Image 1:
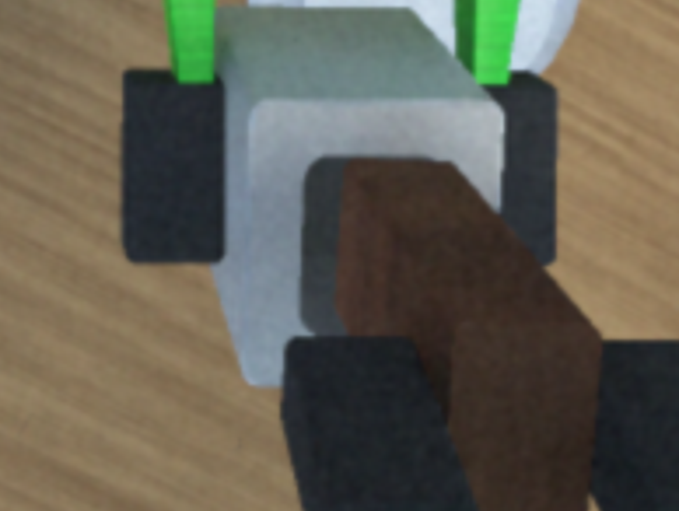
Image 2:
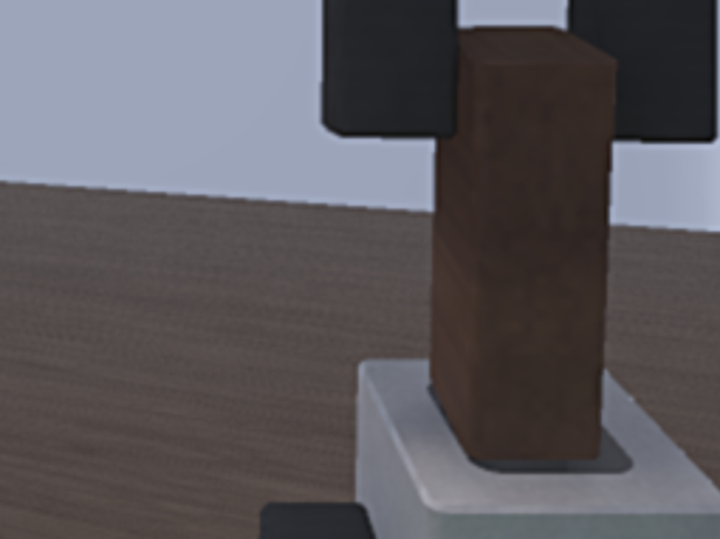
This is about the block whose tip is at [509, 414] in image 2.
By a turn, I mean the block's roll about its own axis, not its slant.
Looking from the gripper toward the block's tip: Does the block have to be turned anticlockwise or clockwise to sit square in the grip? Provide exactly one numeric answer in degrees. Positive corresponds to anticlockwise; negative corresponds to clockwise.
2.2

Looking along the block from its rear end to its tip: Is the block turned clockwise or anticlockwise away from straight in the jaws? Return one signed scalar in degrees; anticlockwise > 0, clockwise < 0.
-2.2
